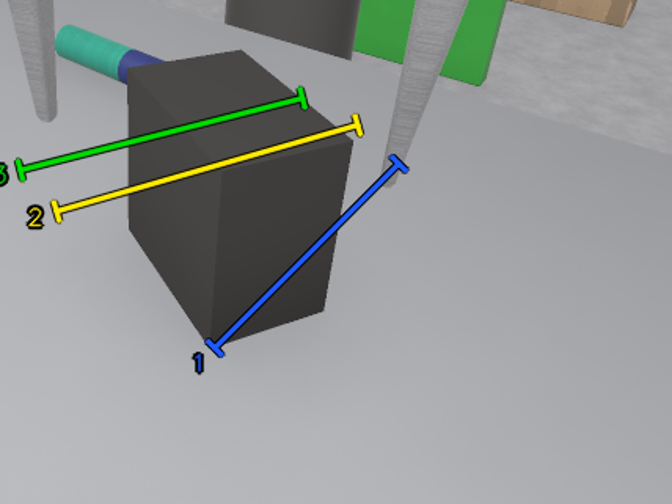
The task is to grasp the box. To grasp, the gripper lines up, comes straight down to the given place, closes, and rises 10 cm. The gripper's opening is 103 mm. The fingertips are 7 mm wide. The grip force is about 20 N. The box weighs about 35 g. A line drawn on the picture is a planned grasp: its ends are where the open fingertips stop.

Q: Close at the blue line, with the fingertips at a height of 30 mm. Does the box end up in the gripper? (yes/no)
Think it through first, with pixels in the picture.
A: Open fingertips: (214, 348) and (398, 163)
Way in: clear.
The fingers overlap it by 29 mm from their tips.
They meet a corner or a slope.
That's too steep for friction to hold.
Answer: no
